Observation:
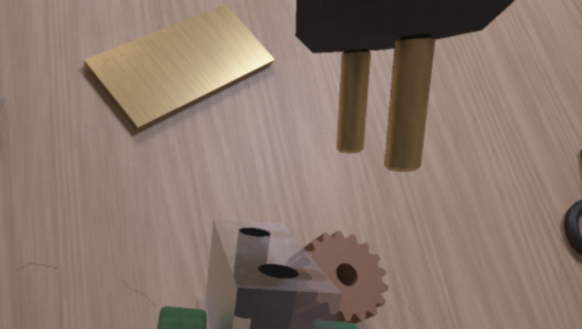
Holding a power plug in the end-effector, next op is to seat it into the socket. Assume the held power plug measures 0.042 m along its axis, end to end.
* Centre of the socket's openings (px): [265, 249]
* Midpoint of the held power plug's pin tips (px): [372, 159]
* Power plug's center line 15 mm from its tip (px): [381, 50]
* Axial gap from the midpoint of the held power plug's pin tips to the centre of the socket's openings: 15 mm
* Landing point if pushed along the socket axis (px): [352, 257]

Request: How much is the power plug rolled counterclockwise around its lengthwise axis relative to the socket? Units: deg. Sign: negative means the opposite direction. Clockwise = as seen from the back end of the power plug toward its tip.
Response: -1

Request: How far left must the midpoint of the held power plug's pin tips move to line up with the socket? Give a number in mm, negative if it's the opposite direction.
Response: 14

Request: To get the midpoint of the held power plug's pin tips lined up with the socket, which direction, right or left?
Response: Left

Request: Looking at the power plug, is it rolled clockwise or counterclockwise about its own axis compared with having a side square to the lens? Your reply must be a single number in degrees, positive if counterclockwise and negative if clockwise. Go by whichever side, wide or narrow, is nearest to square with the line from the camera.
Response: 23

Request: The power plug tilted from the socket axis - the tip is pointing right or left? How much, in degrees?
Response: 7° right
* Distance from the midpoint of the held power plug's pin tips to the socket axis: 14 mm
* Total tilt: 7°
